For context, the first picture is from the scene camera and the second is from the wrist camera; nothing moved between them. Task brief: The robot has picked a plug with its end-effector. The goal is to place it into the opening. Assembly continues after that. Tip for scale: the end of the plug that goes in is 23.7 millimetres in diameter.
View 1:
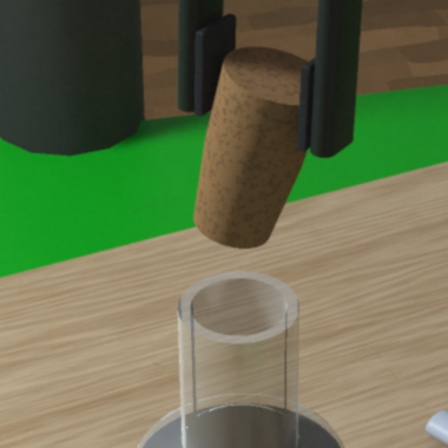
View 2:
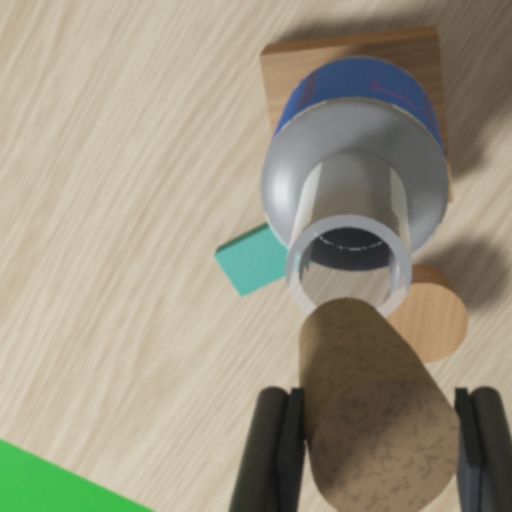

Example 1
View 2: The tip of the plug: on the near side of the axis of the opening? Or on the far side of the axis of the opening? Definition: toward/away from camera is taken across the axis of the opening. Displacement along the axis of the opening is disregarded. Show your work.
View 2: leading end at [343, 340], opening at [348, 272]
View 1: leading end at [232, 225], opening at [238, 306]
Let g be the gap along the axis, d the offset away from view 2's camera, and s the offset to the right in view 2
s ≈ 0.0 mm
In view 2 it looks 14.1 mm out along the axis: 0.47 g + 0.88 d = 14.1
In view 1 it looks 19.8 mm out along the axis: 0.8 g - 0.47 d - 0.37 s = 19.8
Solving: g = 26.0 mm, d = 2.1 mm
Answer: far side
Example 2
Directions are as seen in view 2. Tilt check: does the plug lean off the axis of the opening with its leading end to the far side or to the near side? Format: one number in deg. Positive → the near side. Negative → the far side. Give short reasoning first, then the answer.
Leading end at [343, 340]
30 mm back along its center line: [371, 410]
If it were straight, that would be at [336, 433]
The difference has a component of 21.7 px to the near side
At about 4.75 px/mm, that's 21.7 / 4.75 = 4.6 mm
Its back end leans asin(4.6 / 30) = 9° that way, so its leading end points to the far side
Answer: -9
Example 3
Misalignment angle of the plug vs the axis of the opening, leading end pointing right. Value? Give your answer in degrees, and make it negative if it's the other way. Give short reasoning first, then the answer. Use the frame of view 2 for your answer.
Leading end at [343, 340]
30 mm back along its center line: [371, 410]
If it were straight, that would be at [336, 433]
The difference has a component of 33.4 px right
At about 5.68 px/mm, that's 33.4 / 5.68 = 5.9 mm
Its back end leans asin(5.9 / 30) = 11° that way, so its leading end points left
Answer: -11
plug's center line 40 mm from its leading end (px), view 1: [273, 86]
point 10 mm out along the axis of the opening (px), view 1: [238, 274]
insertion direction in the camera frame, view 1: [-0.07, 0.83, 0.56]
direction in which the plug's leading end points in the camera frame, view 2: [-0.21, -0.19, 0.96]
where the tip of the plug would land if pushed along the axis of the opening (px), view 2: [348, 281]
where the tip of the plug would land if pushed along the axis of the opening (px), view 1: [233, 310]
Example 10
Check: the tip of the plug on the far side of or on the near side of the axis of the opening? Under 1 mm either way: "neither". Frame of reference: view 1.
near side
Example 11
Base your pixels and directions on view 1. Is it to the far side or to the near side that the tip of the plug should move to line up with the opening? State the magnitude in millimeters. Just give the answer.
far side, 1.8 mm
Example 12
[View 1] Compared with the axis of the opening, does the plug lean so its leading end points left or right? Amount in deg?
left, 14°
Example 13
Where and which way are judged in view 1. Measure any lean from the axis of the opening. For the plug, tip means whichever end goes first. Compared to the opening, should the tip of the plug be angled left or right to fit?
Right.
